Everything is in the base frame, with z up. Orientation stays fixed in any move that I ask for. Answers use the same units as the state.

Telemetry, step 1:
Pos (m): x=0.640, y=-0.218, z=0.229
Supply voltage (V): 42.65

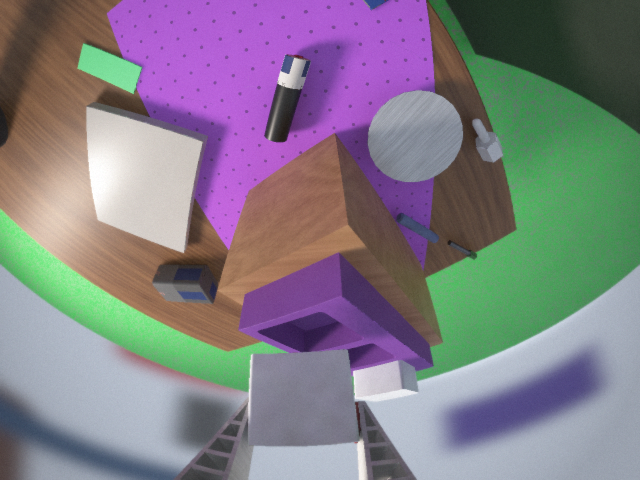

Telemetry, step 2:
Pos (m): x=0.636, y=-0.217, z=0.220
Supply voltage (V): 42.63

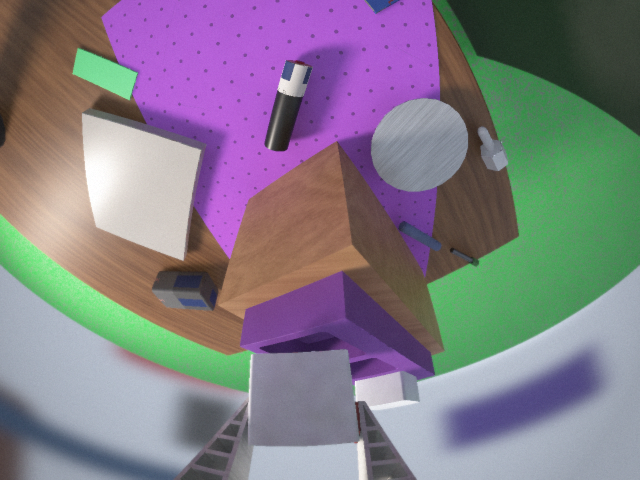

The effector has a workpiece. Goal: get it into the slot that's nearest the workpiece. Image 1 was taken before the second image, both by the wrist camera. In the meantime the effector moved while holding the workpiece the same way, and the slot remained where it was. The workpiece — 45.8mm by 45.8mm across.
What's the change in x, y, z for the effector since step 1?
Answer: x=-0.004, y=0.001, z=-0.009
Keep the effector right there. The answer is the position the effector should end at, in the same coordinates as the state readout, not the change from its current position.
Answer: x=0.636, y=-0.217, z=0.220
